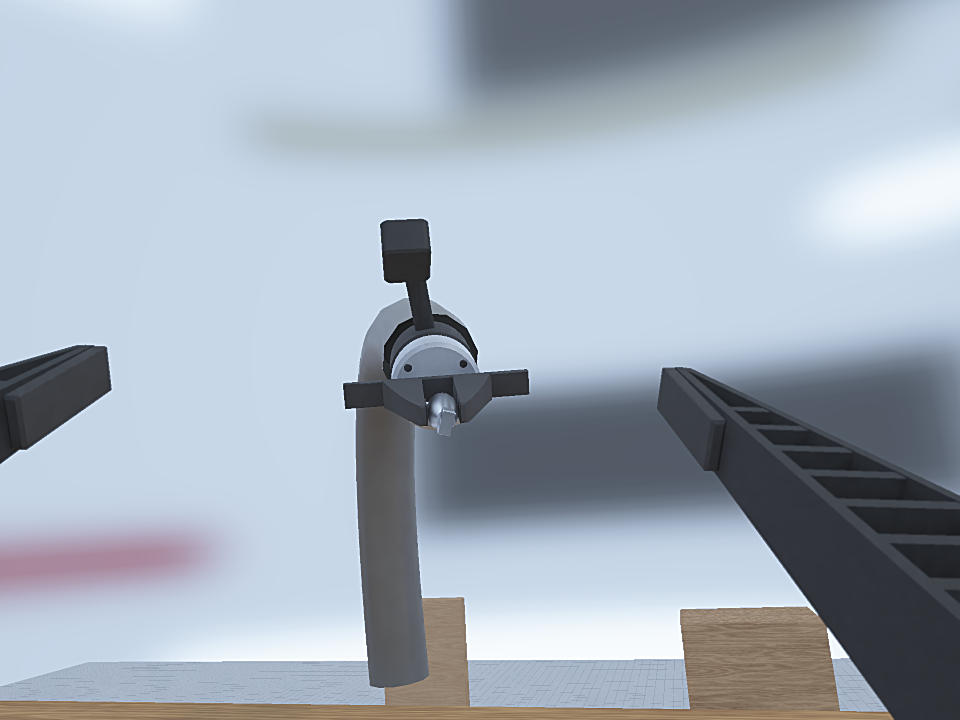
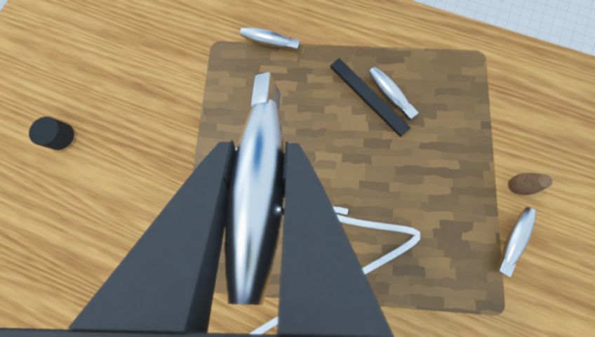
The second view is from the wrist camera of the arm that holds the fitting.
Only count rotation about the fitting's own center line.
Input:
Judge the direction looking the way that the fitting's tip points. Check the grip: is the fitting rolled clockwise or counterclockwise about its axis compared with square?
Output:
Counterclockwise
